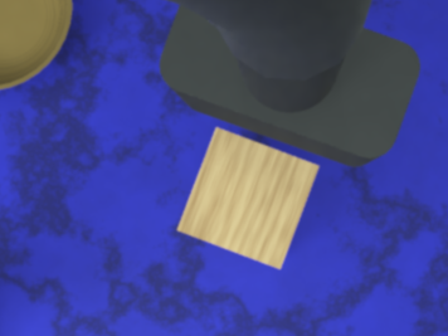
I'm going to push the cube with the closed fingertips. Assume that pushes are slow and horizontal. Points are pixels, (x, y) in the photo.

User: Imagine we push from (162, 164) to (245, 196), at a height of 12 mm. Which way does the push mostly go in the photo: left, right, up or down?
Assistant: right

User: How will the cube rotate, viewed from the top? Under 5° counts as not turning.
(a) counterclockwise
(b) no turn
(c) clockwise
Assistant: b
